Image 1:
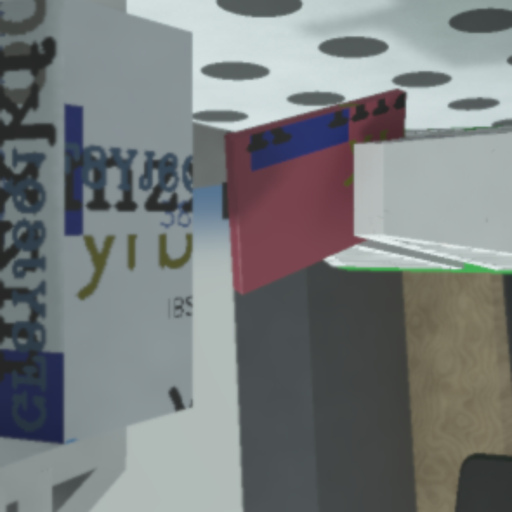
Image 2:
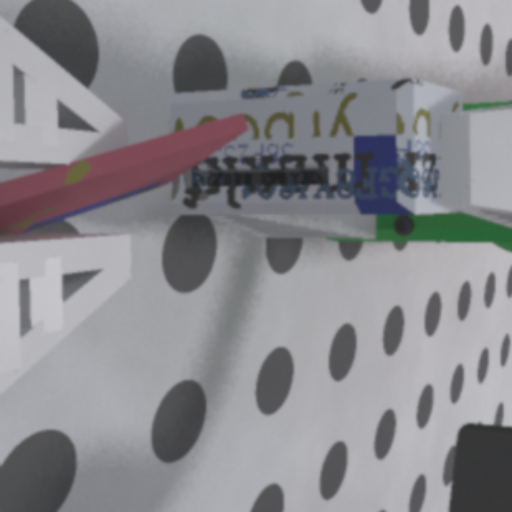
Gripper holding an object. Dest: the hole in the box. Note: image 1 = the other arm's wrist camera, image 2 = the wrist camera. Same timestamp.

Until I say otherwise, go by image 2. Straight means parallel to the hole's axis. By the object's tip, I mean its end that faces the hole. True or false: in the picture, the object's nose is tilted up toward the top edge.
True

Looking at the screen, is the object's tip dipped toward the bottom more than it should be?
No
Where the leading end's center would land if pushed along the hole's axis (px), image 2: (276, 156)
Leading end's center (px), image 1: (232, 218)
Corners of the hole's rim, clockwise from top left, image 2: (188, 170), (326, 166), (326, 184), (189, 187)
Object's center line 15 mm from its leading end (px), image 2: (88, 187)
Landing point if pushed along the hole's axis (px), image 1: (145, 218)
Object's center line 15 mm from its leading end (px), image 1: (319, 187)
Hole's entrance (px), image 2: (255, 177)

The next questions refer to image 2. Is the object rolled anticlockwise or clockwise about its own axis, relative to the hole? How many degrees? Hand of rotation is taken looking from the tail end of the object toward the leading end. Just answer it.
19° anticlockwise

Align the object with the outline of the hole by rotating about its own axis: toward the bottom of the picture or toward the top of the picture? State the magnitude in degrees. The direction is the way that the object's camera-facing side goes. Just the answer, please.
19° down

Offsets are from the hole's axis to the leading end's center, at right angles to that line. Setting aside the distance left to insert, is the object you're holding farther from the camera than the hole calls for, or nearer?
Nearer

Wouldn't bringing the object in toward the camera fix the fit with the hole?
No
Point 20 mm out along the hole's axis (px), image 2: (153, 174)
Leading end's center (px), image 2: (202, 151)
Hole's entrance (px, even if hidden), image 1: (165, 185)

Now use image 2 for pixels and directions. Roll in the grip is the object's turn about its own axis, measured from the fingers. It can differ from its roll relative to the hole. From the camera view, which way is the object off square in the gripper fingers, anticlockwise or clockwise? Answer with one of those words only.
anticlockwise

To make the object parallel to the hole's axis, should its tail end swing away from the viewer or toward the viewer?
Toward

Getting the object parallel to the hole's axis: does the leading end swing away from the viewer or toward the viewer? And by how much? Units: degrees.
18° away
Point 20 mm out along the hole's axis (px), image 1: (271, 191)

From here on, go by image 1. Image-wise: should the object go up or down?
Up
